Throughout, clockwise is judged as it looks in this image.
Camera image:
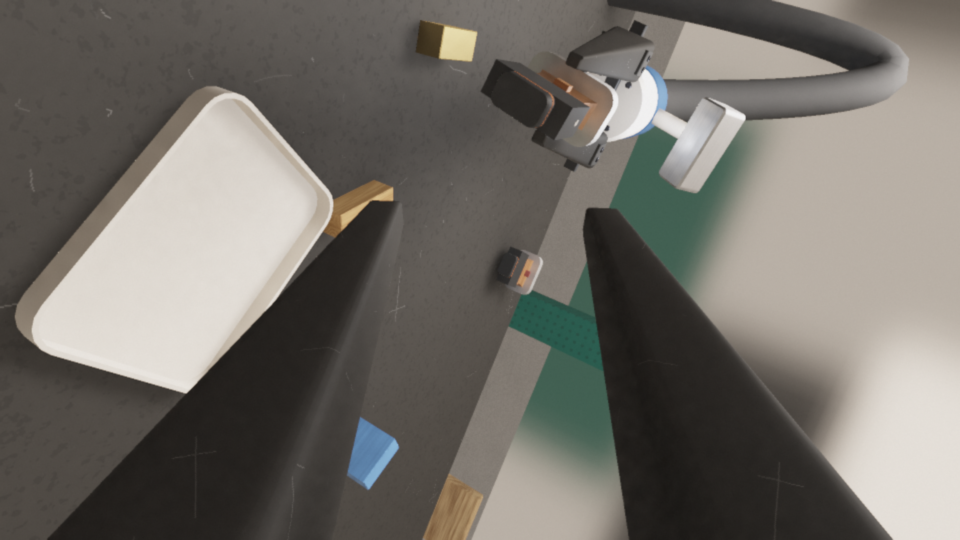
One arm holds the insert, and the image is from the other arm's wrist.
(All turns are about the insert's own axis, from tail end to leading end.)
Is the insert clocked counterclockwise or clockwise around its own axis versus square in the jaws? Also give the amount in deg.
clockwise, 5 degrees
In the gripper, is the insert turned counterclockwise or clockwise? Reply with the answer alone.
clockwise
